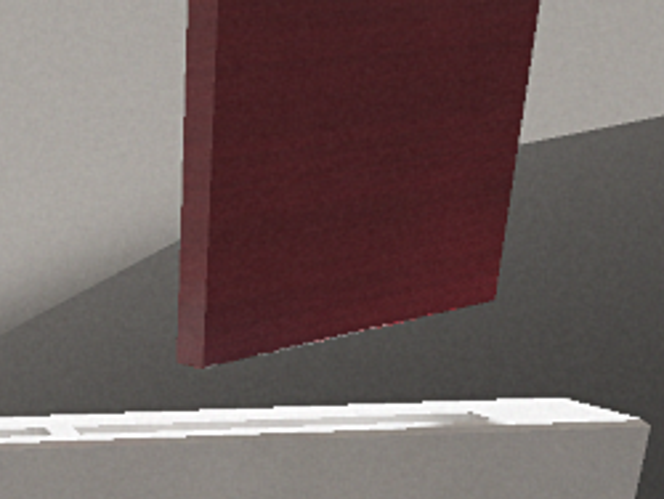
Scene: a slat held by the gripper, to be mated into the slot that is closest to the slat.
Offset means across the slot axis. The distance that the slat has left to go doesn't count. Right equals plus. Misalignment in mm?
7.0 mm
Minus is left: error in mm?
7.0 mm
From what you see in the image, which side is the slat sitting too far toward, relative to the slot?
The right
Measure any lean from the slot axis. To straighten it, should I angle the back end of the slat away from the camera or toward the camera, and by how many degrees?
Away from the camera, 6 degrees
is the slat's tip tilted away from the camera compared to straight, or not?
yes
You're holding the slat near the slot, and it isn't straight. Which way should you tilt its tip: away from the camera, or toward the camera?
toward
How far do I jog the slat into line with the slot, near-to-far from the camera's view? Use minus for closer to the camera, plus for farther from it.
-4.3 mm
